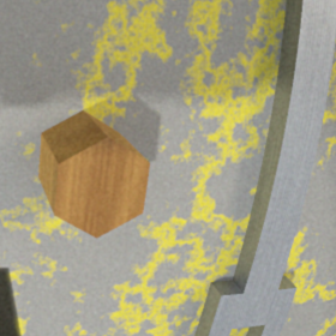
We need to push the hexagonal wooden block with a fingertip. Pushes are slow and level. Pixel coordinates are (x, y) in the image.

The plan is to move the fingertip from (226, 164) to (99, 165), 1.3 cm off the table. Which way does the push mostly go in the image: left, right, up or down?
left

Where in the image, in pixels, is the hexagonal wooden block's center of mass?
(90, 171)

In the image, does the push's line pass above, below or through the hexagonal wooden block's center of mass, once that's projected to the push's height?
Through it

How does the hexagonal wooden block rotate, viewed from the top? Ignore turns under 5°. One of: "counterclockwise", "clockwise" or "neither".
neither
